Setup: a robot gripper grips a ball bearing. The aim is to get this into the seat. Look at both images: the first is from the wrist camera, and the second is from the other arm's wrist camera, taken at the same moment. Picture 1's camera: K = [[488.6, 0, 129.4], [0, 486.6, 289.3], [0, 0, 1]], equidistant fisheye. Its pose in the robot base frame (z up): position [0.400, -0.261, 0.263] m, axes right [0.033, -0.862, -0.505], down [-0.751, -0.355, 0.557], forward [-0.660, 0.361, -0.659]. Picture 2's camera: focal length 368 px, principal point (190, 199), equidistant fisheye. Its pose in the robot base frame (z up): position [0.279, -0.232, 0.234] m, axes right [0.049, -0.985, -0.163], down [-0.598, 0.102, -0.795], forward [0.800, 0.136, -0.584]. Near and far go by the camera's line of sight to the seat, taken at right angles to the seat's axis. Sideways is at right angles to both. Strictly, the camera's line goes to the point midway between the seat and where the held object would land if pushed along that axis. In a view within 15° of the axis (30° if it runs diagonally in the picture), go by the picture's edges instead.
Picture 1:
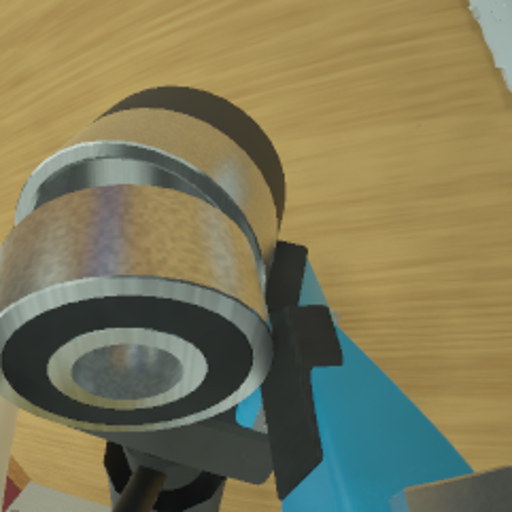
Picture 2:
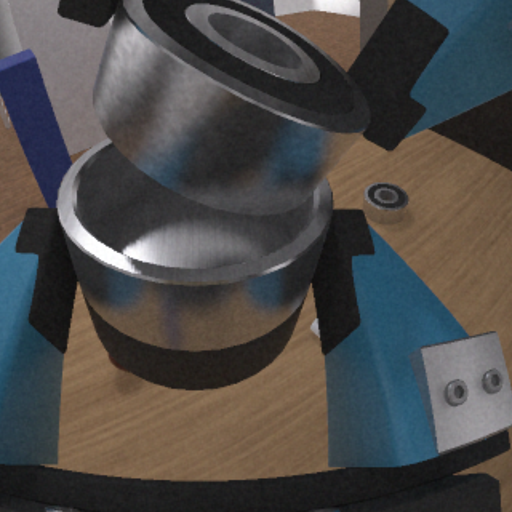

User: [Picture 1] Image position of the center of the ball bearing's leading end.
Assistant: (125, 287)
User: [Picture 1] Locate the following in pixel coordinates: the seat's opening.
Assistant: (129, 267)
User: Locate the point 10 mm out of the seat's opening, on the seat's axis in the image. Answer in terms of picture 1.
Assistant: (110, 298)
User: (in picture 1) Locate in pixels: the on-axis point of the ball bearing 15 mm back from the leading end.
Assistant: (127, 359)
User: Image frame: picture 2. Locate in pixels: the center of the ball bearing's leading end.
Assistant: (213, 117)
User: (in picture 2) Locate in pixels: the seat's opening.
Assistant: (195, 176)
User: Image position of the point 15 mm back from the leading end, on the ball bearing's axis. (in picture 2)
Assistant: (249, 51)
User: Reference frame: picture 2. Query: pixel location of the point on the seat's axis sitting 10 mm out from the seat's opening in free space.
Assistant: (195, 130)
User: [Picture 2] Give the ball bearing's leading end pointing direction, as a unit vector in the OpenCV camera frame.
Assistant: [-0.37, 0.63, 0.68]
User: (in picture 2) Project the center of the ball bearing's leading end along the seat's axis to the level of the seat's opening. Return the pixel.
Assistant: (212, 165)
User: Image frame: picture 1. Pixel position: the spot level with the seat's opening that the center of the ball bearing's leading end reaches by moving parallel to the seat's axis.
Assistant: (146, 254)
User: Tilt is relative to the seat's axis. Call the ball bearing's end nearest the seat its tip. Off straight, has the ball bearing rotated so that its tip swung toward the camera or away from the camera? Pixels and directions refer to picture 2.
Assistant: Away from the camera
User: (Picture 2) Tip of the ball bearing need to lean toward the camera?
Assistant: Yes
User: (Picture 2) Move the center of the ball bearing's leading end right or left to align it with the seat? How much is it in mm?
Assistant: Left, 3 mm
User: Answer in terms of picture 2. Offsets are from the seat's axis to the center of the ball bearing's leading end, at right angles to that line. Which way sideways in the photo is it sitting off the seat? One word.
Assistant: right
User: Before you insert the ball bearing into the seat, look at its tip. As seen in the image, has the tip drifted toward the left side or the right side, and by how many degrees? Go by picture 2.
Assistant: The left side, 22 degrees
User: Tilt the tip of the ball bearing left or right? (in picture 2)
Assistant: Right
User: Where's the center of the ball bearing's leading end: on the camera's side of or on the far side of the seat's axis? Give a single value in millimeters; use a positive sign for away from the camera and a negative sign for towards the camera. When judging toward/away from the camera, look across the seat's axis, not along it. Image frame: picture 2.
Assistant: 4
